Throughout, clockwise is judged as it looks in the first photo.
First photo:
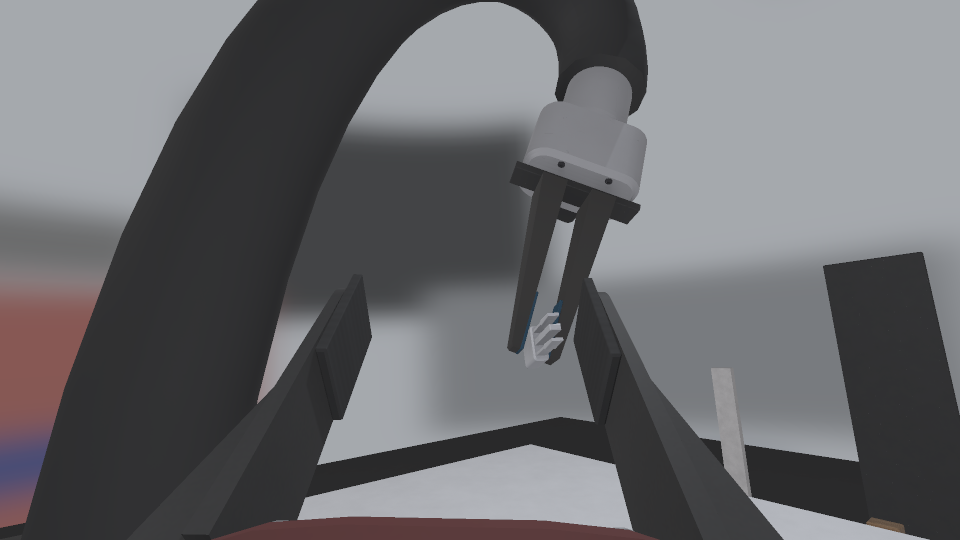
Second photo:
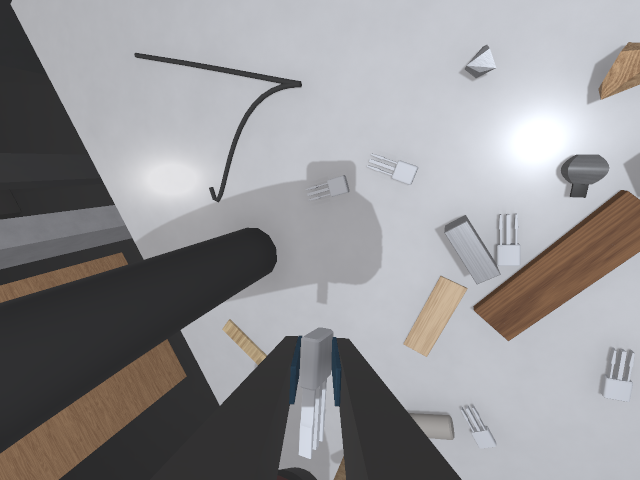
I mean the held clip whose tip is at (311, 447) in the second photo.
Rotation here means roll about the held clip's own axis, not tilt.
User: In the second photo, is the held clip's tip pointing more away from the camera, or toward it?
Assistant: Away
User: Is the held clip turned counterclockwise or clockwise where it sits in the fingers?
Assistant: Counterclockwise
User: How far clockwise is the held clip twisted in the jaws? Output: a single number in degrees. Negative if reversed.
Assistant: -22
